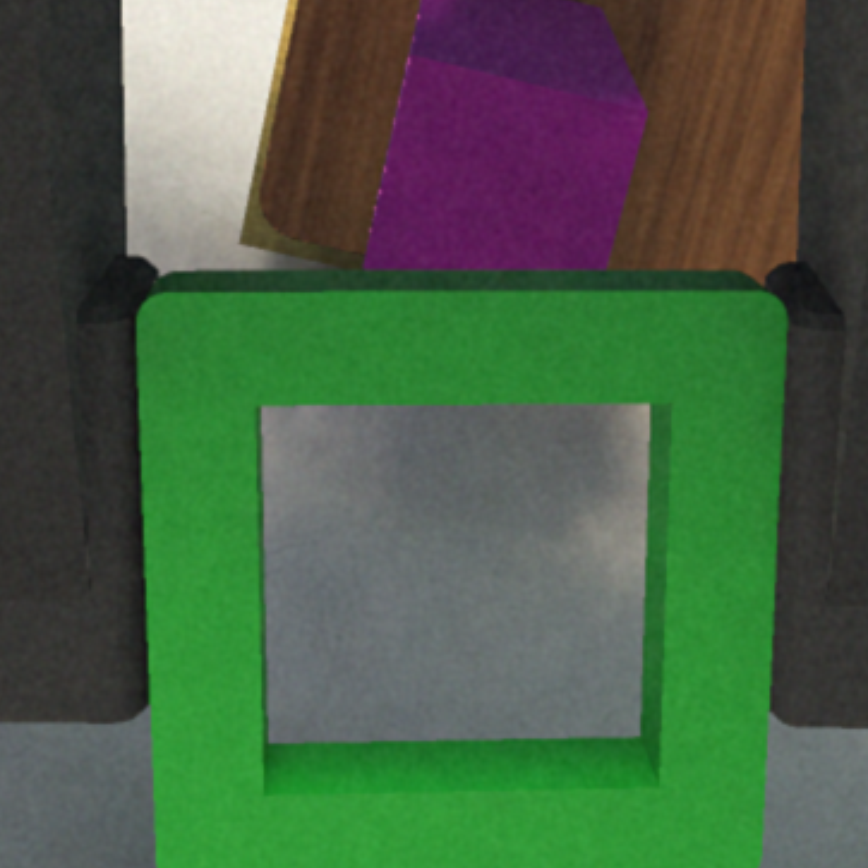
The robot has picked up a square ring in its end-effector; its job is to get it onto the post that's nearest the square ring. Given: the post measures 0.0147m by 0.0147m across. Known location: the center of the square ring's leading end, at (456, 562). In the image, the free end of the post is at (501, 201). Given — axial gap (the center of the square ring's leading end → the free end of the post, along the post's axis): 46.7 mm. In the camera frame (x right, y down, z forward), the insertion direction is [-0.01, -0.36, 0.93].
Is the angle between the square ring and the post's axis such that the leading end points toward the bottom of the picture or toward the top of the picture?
down

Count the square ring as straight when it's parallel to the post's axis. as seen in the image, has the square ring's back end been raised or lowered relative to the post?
it's been raised.

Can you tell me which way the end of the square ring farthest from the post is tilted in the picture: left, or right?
Right

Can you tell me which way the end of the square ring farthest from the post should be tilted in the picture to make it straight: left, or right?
Left

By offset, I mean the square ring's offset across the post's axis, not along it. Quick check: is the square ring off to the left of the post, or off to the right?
It's off to the left.

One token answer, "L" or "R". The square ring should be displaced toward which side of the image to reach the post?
R

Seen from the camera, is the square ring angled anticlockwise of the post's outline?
Yes

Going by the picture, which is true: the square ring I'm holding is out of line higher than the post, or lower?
lower

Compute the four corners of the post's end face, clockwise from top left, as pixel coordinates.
(410, 54), (648, 112), (587, 340), (358, 287)

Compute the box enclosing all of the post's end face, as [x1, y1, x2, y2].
[358, 54, 648, 340]

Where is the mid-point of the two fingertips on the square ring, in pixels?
(459, 678)

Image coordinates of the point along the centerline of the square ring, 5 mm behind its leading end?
(463, 599)

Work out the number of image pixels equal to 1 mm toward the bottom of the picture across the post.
16.1

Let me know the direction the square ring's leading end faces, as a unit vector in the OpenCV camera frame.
[-0.07, -0.27, 0.96]

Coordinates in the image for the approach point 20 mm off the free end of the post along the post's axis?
(505, 283)

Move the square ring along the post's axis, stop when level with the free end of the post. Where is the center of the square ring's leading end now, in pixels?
(463, 276)
